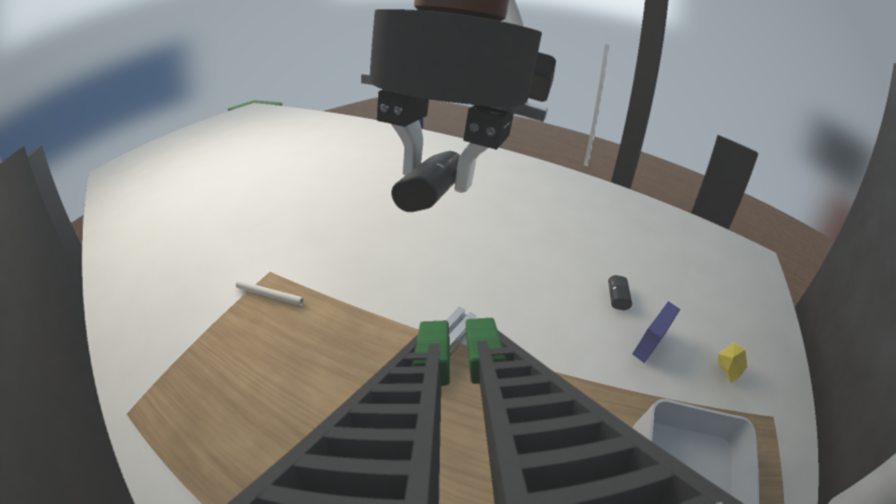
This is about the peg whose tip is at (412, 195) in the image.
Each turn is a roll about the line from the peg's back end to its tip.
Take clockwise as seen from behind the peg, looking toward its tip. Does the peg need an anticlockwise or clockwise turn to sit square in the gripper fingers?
Anticlockwise
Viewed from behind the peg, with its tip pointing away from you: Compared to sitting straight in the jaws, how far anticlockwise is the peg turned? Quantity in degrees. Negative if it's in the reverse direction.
-30.7
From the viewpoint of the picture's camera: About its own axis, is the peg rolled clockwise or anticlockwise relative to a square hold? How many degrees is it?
Anticlockwise, 30.7 degrees
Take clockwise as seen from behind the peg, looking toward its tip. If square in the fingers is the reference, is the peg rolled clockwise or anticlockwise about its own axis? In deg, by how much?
Clockwise, 30.7 degrees
